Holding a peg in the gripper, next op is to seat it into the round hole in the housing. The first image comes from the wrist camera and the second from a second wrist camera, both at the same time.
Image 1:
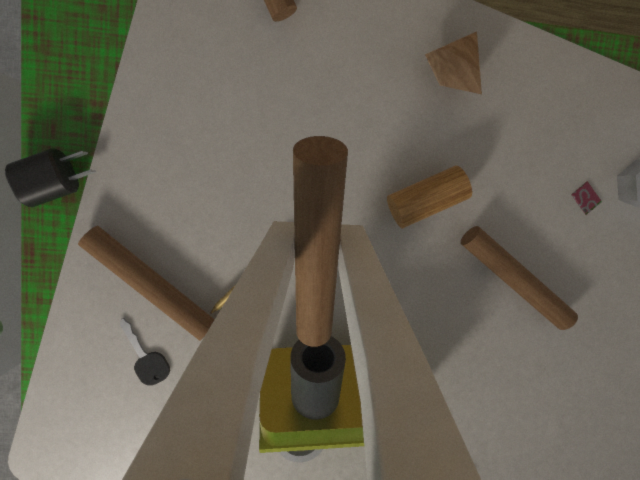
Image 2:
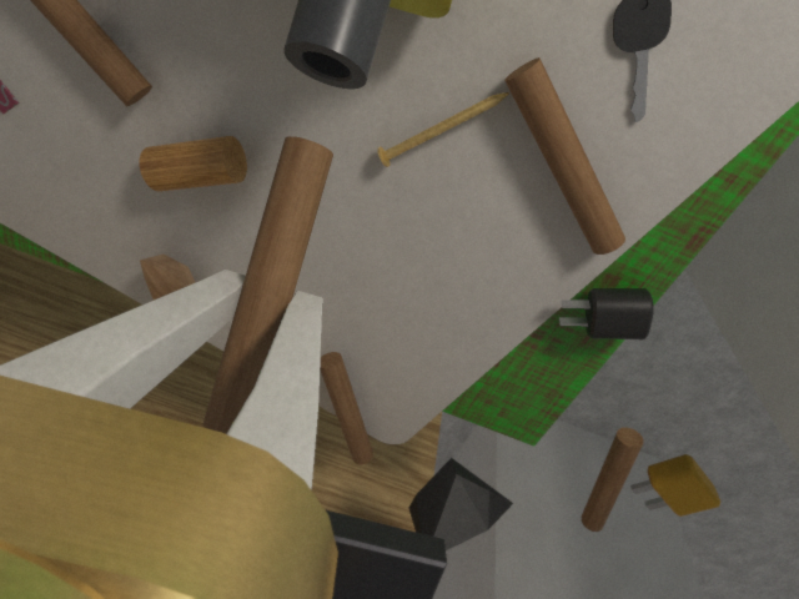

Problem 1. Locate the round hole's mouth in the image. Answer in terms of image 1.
(318, 356)

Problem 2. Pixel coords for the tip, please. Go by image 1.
(314, 330)

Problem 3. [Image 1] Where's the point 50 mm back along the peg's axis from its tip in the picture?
(316, 263)

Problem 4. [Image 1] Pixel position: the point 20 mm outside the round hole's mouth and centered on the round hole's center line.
(319, 336)

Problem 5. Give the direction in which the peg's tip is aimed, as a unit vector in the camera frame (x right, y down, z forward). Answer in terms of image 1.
[-0.02, 0.72, 0.69]

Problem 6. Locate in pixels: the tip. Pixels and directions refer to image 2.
(309, 147)

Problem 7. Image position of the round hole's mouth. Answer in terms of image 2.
(325, 67)

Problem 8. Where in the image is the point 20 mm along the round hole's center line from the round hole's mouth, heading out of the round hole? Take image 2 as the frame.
(310, 119)

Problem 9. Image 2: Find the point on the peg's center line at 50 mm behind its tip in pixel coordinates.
(270, 282)

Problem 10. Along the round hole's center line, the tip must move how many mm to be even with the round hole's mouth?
30.3 mm

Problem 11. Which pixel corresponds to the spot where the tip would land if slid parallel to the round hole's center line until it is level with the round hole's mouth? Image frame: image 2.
(333, 65)

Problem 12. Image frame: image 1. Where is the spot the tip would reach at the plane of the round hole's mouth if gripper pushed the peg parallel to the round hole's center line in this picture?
(312, 361)

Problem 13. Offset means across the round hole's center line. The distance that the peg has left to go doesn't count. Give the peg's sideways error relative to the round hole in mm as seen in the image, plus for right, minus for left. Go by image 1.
-3.0 mm

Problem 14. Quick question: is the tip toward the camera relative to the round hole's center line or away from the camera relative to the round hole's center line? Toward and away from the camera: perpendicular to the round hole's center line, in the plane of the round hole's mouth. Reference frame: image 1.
Toward

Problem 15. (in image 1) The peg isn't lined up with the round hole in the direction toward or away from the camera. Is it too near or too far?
Too near
